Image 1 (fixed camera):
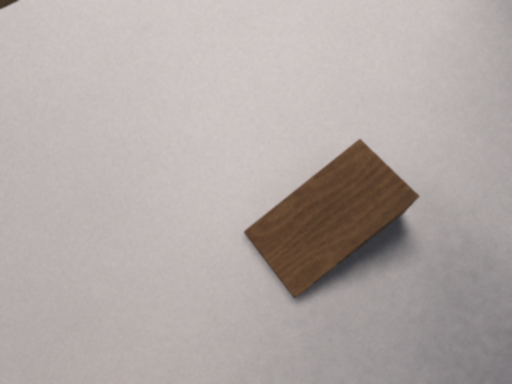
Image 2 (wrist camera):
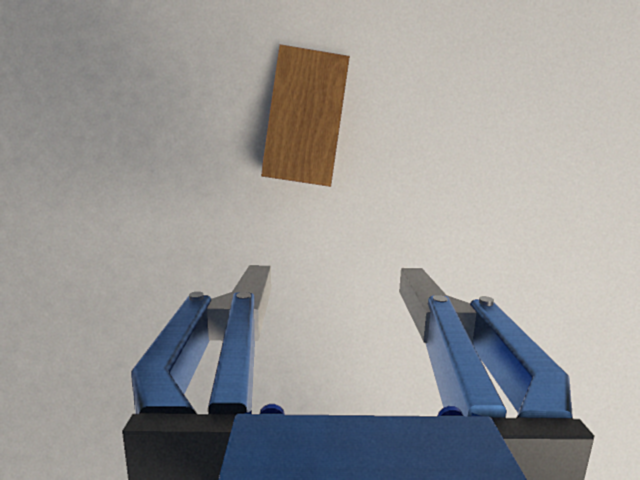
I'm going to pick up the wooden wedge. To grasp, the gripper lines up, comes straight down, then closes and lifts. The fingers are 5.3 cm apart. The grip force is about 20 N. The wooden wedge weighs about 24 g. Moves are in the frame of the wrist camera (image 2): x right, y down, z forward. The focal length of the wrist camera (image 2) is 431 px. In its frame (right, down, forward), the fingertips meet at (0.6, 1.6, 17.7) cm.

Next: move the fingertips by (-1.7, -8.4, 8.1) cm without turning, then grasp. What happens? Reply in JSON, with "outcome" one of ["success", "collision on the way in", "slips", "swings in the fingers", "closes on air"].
{"outcome": "success"}

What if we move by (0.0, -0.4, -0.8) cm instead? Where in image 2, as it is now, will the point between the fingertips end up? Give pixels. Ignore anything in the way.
(336, 271)

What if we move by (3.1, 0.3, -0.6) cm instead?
(414, 288)
